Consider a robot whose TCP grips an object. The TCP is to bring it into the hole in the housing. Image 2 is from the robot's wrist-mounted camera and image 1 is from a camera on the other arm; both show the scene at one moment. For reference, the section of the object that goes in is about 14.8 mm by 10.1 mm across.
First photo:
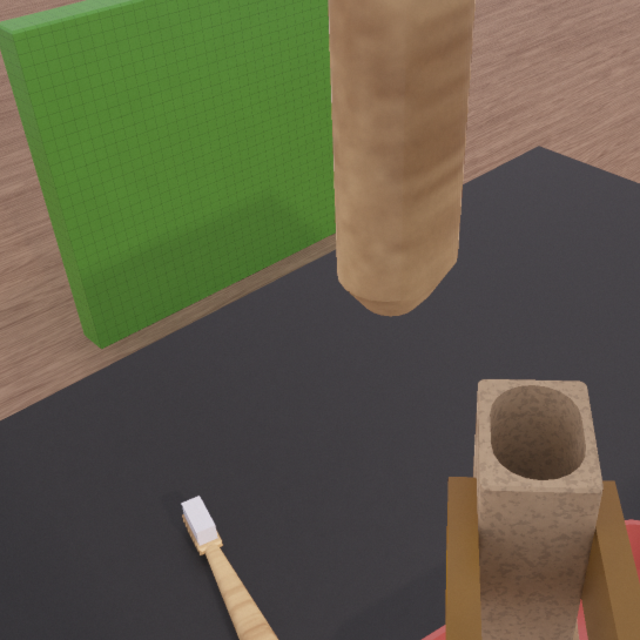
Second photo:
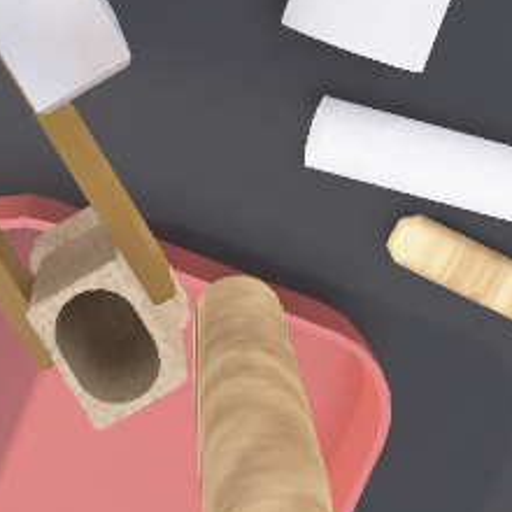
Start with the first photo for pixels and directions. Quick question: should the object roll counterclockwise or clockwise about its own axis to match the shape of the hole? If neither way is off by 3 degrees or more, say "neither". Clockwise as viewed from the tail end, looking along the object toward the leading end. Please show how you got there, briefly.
Across its leading end, its midline runs from [376, 283] to [420, 303]
Matched to the hole, that would run from [370, 291] to [425, 294]
So it's rolled about 33° clockwise
=> counterclockwise
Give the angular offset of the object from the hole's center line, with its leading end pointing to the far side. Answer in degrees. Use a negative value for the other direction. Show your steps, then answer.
Leading end at [398, 293]
30 mm back along its center line: [403, 20]
If it were straight, that would be at [391, 22]
The difference has a component of 2.8 px to the far side
At about 4.31 px/mm, that's 2.8 / 4.31 = 0.6 mm
Its tail end leans asin(0.6 / 30) = 1° that way, so its leading end points to the near side
=> -1
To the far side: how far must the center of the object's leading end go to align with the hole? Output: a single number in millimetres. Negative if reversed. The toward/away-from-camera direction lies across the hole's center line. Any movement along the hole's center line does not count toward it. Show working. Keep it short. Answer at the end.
The first photo: leading end at [398, 293], hole at [536, 430]
The second photo: leading end at [235, 328], hole at [107, 346]
Let g be the gap along the axis, d the offset away from the first photo's camera, and s the offset to the right in the first photo
s ≈ -16.8 mm
In the first photo it looks 12.9 mm out along the axis: 0.7 g + 0.71 d + 0.08 s = 12.9
In the second photo it looks -2.8 mm out along the axis: 0.24 g + 0.83 d + 0.5 s = -2.8
Solving: g = 19.1 mm, d = 1.2 mm
=> -1.2
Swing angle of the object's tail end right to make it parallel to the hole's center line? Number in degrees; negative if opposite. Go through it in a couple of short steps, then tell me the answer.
Leading end at [398, 293]
30 mm back along its center line: [403, 20]
If it were straight, that would be at [391, 22]
The difference has a component of 10.8 px right
At about 11.24 px/mm, that's 10.8 / 11.24 = 1.0 mm
Its tail end leans asin(1.0 / 30) = 2° that way, so its leading end points left
=> -2
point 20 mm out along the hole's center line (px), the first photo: [552, 300]
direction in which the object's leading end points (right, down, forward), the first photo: [-0.02, 0.78, 0.63]
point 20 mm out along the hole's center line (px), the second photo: [105, 387]
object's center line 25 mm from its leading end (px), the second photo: [246, 392]
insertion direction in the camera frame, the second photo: [0.03, -0.22, 0.97]
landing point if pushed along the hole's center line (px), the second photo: [226, 294]
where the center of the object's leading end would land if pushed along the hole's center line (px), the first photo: [400, 416]
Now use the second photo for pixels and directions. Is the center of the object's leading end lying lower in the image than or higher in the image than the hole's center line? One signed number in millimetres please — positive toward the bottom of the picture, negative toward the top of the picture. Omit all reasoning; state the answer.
-7.1
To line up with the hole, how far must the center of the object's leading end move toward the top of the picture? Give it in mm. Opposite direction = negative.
-7.1
